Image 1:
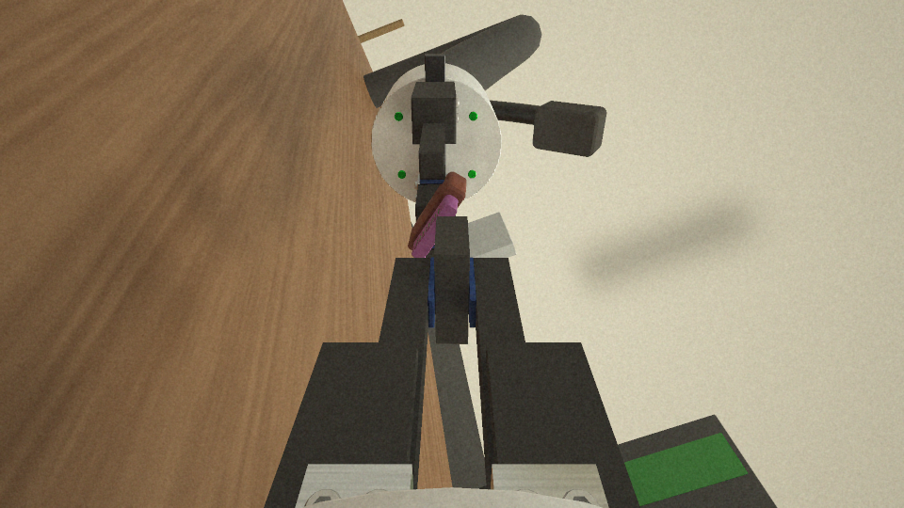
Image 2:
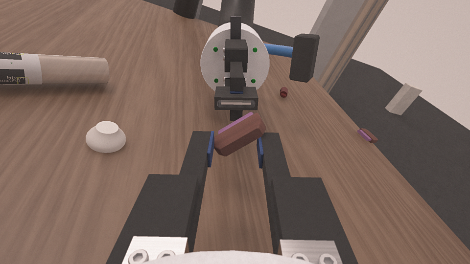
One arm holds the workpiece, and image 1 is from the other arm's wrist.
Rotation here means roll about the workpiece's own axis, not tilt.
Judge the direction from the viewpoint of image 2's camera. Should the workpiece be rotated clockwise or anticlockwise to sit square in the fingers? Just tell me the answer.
Clockwise
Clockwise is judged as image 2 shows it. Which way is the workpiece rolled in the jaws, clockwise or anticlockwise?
Anticlockwise
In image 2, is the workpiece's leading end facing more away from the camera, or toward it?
Away
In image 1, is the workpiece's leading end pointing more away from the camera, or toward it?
Toward
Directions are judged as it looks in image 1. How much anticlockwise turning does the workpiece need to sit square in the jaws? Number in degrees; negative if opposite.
31
